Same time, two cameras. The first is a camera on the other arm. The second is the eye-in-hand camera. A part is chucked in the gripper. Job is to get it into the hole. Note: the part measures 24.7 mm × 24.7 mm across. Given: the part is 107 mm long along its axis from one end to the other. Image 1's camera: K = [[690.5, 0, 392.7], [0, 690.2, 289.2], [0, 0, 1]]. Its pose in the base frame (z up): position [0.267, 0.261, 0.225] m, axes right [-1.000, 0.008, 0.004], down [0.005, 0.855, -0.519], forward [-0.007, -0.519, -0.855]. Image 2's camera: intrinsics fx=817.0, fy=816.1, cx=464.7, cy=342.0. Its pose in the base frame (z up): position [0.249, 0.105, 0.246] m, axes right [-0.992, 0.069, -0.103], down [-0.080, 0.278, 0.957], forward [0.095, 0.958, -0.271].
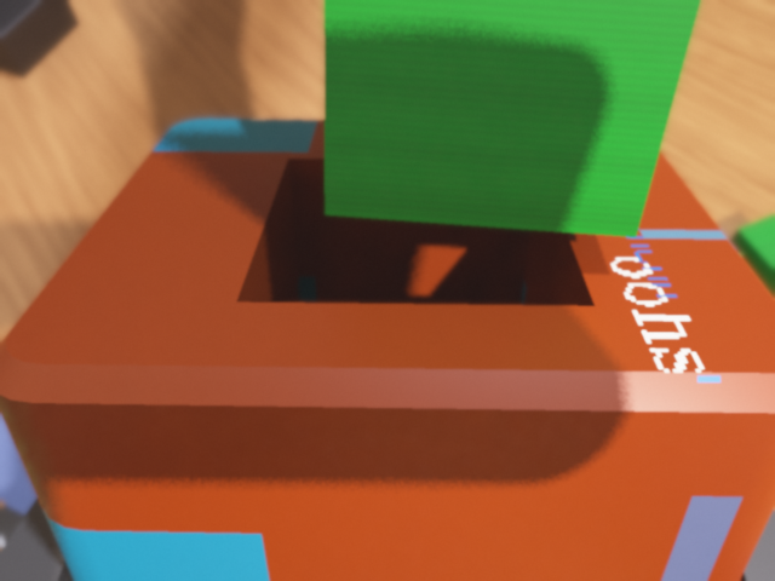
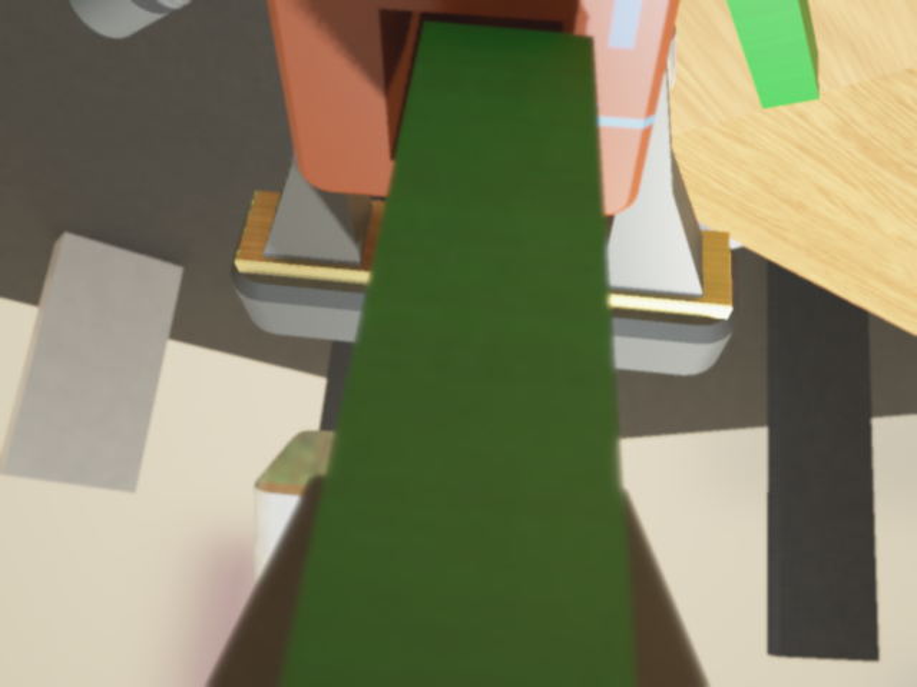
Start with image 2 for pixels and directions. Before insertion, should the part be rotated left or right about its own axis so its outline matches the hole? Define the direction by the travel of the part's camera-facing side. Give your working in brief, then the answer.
Across its tip, its midline runs from [423, 96] to [580, 110]
Matched to the hole, that would run from [423, 99] to [581, 107]
So it's rolled about 2° right
So: Left
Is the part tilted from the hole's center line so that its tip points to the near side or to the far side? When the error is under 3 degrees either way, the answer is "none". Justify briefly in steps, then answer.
If it were straight, the part would be seen about 33° from end-on
It's seen about 32° from end-on
Its tail end leans 33 - 32 = 1° to the near side, so its tip points to the far side
So: none
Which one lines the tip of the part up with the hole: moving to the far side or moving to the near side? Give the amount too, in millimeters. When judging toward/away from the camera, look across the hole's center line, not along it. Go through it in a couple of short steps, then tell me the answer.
Image 2: tip at [501, 103], hole at [469, 97]
Image 1: tip at [473, 165], hole at [413, 219]
Let g be the gap along the axis, d the offset away from image 2's camera, and s the offset to the right in image 2
s ≈ 5.2 mm
In image 2 it looks -0.2 mm out along the axis: 0.55 g + 0.84 d - 0.03 s = -0.2
In image 1 it looks 5.1 mm out along the axis: 0.88 g - 0.47 d - 0.06 s = 5.1
Solving: g = 4.5 mm, d = -3.0 mm
So: Far side, 3.0 mm
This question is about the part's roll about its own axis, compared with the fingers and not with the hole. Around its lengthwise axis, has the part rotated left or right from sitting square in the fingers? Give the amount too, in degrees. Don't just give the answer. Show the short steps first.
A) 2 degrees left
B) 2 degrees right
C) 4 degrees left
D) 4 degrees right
Across its tip, its midline runs from [423, 96] to [580, 110]
Square in the fingers, that would run from [423, 99] to [581, 107]
So it's rolled about 2° right
So: B
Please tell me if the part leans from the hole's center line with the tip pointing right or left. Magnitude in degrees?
Left, 3 degrees
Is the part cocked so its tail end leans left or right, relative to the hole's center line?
Right
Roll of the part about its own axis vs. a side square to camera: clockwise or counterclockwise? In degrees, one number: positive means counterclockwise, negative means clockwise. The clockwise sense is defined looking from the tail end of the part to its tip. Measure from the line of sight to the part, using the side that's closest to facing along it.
-1
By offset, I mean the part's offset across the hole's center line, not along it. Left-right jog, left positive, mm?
5.2 mm
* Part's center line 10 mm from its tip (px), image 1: [486, 56]
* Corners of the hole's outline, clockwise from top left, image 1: [288, 158], [539, 160], [594, 306], [236, 302]
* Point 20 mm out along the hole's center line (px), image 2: [453, 173]
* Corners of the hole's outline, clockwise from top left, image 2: [378, 8], [565, 21], [548, 174], [389, 161]
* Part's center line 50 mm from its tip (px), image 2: [483, 341]
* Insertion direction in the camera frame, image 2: [0.12, -0.75, 0.65]
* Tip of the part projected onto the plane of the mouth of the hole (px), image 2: [504, 87]
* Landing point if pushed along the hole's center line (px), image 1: [470, 208]
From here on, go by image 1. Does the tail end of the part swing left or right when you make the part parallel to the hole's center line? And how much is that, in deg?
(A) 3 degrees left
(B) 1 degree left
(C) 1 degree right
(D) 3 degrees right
A
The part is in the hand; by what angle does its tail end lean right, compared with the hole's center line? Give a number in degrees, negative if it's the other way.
3
